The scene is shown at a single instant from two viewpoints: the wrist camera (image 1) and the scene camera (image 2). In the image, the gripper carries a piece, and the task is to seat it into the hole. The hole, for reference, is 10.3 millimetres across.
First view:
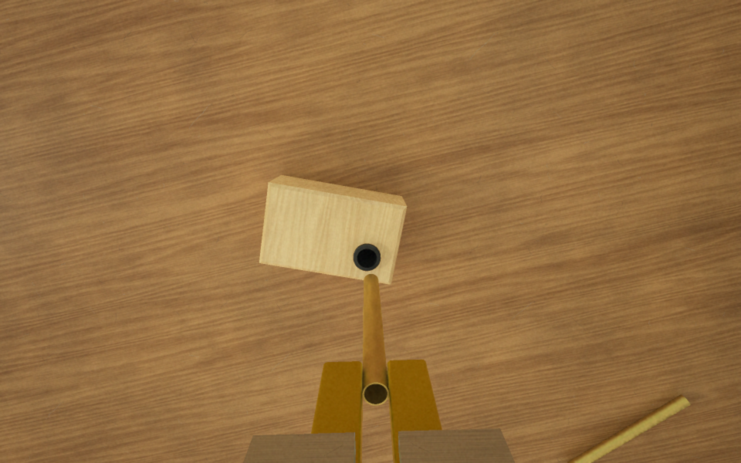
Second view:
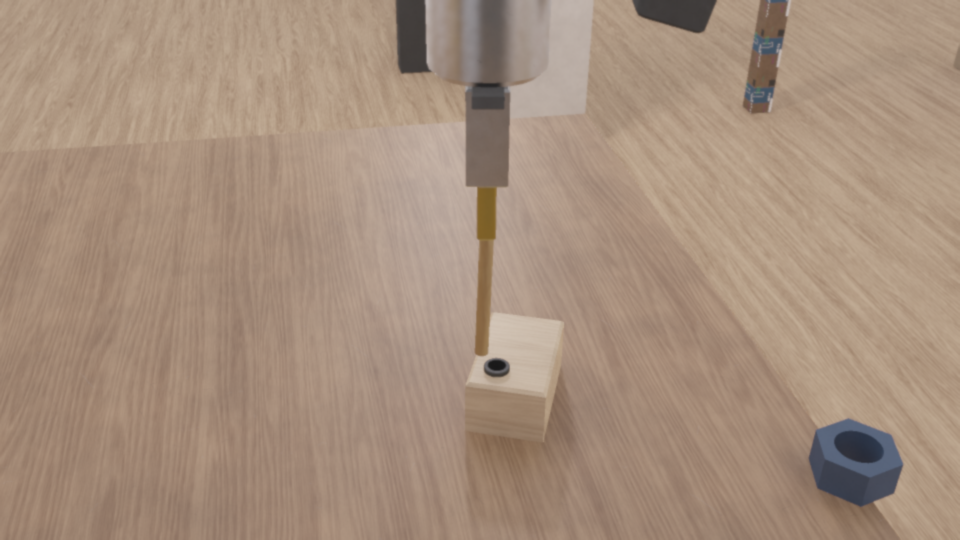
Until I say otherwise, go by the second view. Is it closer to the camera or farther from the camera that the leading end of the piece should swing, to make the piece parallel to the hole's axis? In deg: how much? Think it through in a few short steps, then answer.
Leading end at (481, 352)
50 mm back along its center line: (485, 272)
If it were straight, that would be at (482, 272)
The difference has a component of 0.3 px closer to the camera
At about 1.05 px/mm, that's 0.3 / 1.05 = 0.3 mm
Its back end leans asin(0.3 / 50) = 0° that way
Answer: 0°
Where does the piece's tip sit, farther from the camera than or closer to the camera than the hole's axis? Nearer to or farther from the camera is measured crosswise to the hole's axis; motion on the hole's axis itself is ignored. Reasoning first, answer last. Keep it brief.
The second view: leading end at (481, 352), hole at (496, 365)
The first view: leading end at (371, 280), hole at (366, 258)
Let g be the gap along the axis, d the offset away from the second view's camera, and s the offset to the right in the second view
s ≈ -8.4 mm
In the second view it looks 6.6 mm out along the axis: 0.79 g + 0.61 d + 0.01 s = 6.6
In the first view it looks 2.1 mm across the axis (right is positive): -1.0 d - 0.01 s = 2.1
Solving: g = 10.0 mm, d = -2.0 mm
Answer: closer
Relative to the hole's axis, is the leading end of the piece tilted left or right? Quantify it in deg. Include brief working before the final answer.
Leading end at (481, 352)
50 mm back along its center line: (485, 272)
If it were straight, that would be at (482, 272)
The difference has a component of 2.1 px right
At about 1.99 px/mm, that's 2.1 / 1.99 = 1.1 mm
Its back end leans asin(1.1 / 50) = 1° that way, so its leading end points left
Answer: left, 1°
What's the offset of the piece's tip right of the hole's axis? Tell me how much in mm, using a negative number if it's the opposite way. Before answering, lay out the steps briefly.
Leading end at (481, 352), hole at (496, 365)
Gap along the axis ≈ 9.9 mm
Pushed straight in, it lands at (481, 367)
Its miss has a component of 15.5 px left
Scale that way ≈ 1.86 px/mm
Offset = 15.5 / 1.86 = 8.3 mm
Answer: -8.3
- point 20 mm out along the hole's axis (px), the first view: (366, 272)
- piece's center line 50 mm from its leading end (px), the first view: (373, 328)
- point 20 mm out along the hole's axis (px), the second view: (497, 334)
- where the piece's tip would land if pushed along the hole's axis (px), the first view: (370, 273)
